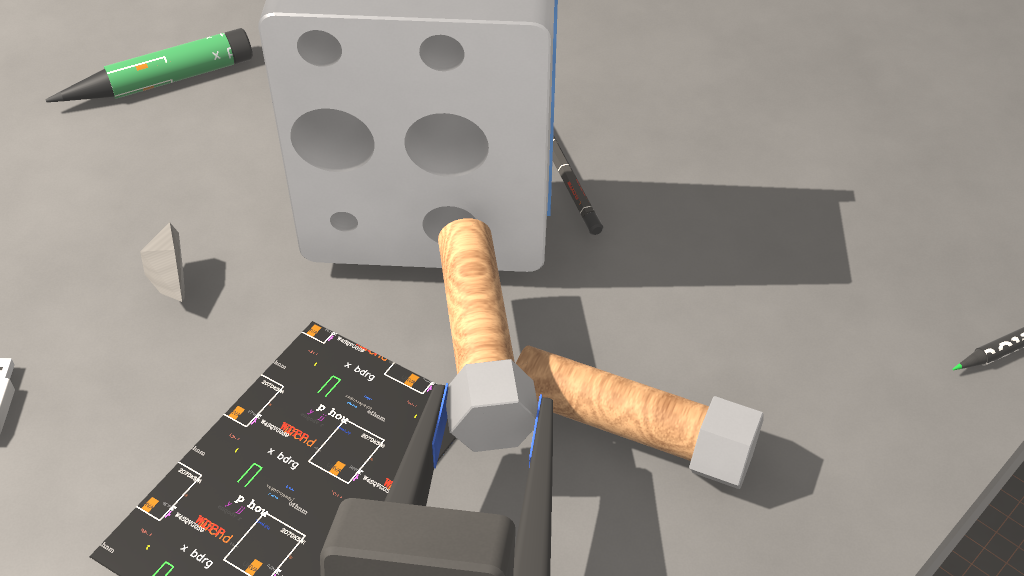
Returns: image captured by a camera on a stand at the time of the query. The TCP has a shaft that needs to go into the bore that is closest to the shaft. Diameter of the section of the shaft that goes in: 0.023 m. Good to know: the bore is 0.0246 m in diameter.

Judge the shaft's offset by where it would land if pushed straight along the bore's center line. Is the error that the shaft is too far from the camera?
No

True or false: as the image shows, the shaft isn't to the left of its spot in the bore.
True

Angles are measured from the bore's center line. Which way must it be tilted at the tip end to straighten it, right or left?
right

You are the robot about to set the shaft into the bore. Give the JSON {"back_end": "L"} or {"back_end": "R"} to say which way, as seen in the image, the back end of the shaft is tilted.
{"back_end": "R"}

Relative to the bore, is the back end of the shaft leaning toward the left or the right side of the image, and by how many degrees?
Toward the right side, 12 degrees
